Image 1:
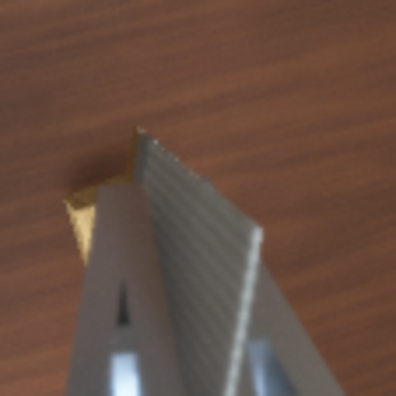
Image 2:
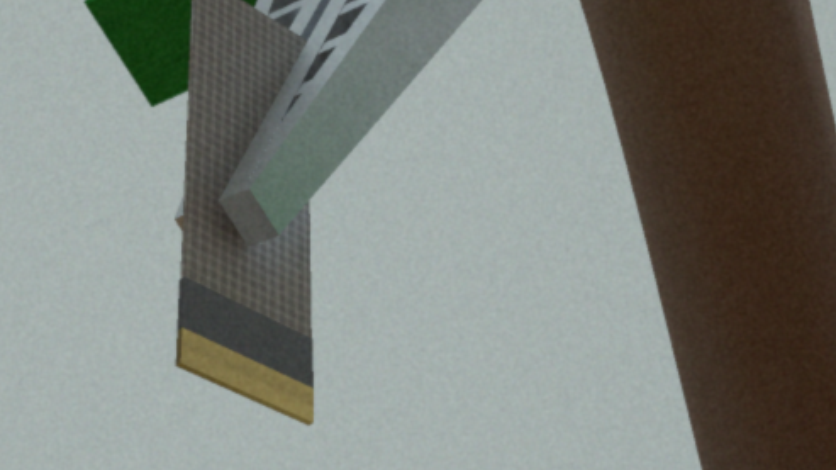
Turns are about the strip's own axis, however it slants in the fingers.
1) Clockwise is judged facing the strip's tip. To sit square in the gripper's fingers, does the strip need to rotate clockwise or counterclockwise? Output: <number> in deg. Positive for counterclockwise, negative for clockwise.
-13

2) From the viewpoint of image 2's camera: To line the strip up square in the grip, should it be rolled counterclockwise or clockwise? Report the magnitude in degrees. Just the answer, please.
clockwise, 13 degrees

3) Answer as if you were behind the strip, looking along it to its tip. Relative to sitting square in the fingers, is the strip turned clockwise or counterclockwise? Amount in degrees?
clockwise, 13 degrees
